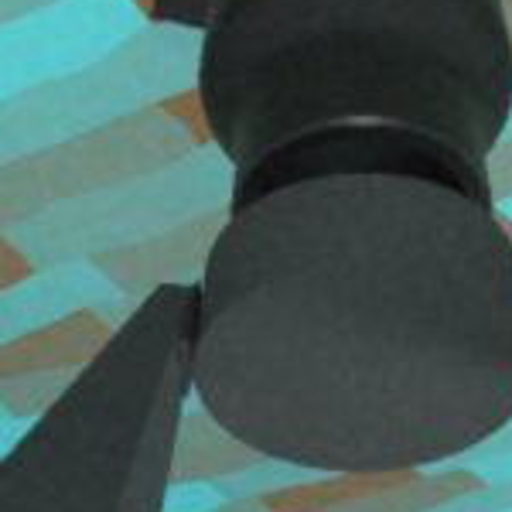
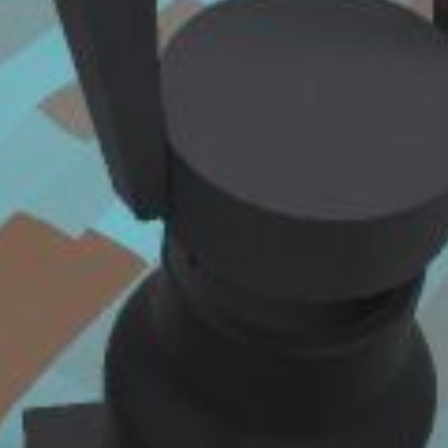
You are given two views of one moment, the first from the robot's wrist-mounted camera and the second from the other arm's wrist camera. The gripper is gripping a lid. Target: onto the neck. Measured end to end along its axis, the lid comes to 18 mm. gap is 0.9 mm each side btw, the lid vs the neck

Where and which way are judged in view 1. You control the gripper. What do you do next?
It's lined up and straight, so guide it straight on.
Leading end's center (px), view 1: (361,287)
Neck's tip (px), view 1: (362,221)
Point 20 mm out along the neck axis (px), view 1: (365,311)
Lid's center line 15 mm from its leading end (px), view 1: (364,363)
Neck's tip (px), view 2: (293,244)
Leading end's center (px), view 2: (302,178)
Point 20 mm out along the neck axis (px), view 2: (310,160)
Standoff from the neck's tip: 16 mm
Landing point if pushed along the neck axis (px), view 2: (290,242)
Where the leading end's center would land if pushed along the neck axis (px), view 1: (359,218)
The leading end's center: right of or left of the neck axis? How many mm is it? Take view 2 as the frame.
Left, 1 mm
